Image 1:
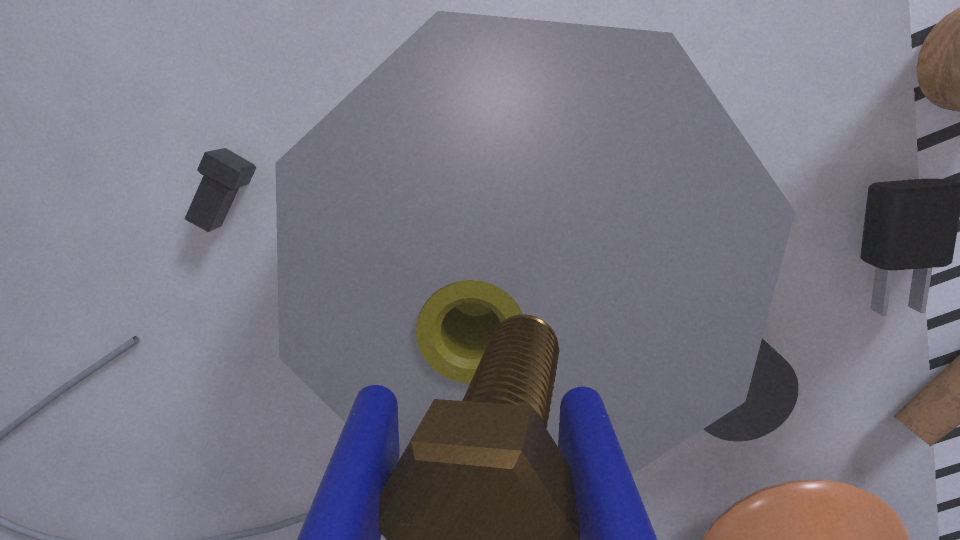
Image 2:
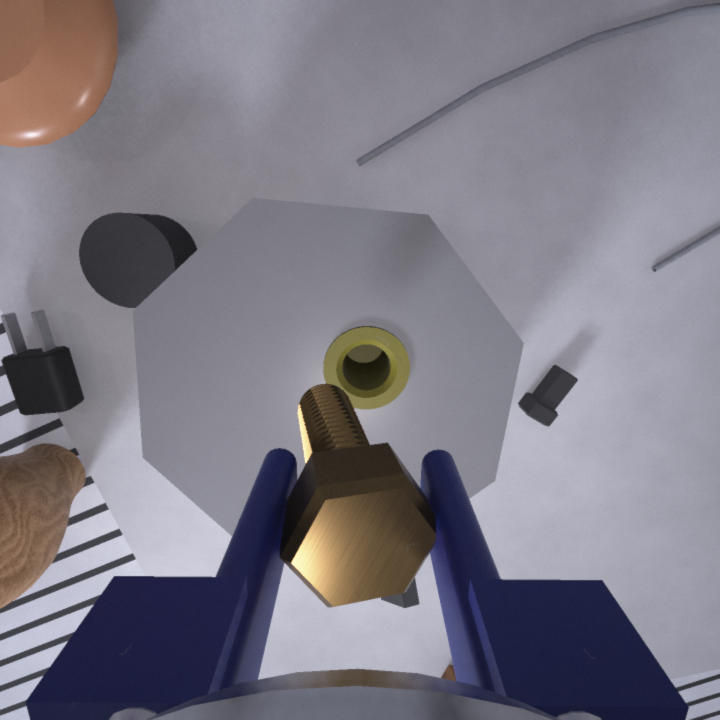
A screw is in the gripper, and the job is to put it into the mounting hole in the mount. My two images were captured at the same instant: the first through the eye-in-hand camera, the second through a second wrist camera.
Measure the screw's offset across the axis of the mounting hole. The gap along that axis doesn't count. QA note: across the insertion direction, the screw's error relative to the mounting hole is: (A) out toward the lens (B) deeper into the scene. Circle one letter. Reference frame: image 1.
A
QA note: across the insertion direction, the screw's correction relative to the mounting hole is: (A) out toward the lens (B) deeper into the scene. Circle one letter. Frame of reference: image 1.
B
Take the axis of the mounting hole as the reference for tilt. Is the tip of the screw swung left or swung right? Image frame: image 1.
It's swung right.
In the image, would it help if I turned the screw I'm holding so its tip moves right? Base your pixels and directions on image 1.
No
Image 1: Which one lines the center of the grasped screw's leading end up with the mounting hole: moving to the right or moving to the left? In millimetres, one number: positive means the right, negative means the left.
-13
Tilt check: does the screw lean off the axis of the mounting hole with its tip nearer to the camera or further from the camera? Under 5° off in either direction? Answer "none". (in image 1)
none
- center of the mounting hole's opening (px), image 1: (470, 334)
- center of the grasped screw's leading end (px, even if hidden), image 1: (525, 344)
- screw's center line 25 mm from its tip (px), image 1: (508, 399)
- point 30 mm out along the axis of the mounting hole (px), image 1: (464, 391)
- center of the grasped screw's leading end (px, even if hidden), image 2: (324, 407)
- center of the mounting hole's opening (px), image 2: (366, 369)
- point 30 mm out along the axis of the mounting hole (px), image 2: (370, 405)
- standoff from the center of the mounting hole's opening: 18 mm
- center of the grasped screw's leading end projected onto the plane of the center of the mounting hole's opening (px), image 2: (327, 385)
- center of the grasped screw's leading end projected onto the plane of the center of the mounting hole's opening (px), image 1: (521, 315)
